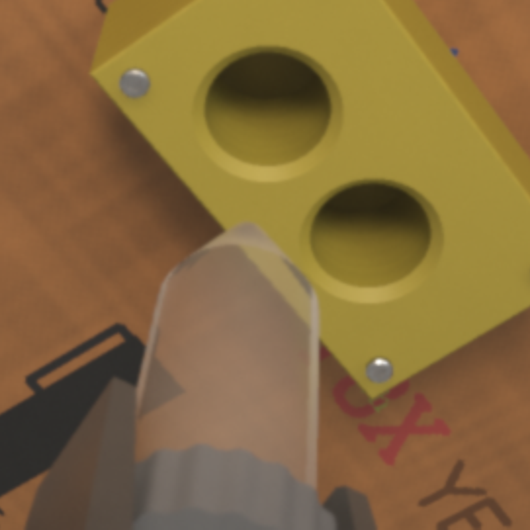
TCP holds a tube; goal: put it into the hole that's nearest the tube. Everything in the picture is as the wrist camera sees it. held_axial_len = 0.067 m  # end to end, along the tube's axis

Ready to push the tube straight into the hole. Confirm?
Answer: No. Tilt the tube's back end 3° right, pivoting on its tip. Move the tube 3.3 mm right and 1.7 mm to the far side. Then slide it straight in.
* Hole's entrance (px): (267, 115)
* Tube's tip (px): (246, 238)
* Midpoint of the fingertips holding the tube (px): (203, 482)
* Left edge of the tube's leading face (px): (228, 237)
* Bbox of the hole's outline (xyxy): [203, 56, 331, 171]
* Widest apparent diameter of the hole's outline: 128 px
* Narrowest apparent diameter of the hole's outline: 114 px
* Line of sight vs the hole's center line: 26°
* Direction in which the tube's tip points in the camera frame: [0.04, -0.40, 0.92]
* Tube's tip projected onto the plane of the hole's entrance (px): (248, 106)
